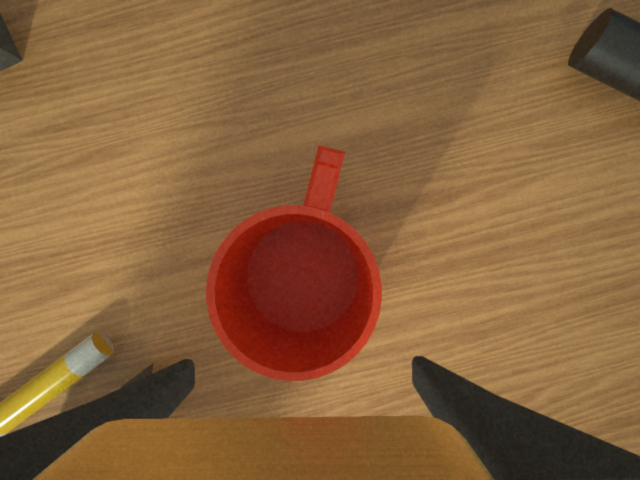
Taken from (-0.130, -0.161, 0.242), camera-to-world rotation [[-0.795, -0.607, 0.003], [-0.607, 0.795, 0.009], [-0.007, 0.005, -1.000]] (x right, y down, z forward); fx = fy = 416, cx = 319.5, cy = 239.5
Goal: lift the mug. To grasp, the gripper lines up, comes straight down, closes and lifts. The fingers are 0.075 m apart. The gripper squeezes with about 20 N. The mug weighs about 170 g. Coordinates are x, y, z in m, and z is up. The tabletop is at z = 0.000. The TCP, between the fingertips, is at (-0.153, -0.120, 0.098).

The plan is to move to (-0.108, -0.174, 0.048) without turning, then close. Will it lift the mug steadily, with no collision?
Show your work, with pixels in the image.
Open fingertips: (222, 188) and (383, 185)
Their height above the table: 0.048 m
Way in: clear.
The fingers overlap it by 0.016 m from their tips.
Width at the pads: 0.010 m
Once gripped, the pads press on it head-on.
Weight: about 170 g
Center of mass: (302, 269), 0.042 m horizontally from the middle of where it's gripped
The pads can hold that.
Answer: Yes.

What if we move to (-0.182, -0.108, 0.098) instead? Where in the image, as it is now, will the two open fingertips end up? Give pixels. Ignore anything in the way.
(241, 453) and (458, 450)

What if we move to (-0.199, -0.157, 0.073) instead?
(359, 349) and (545, 347)
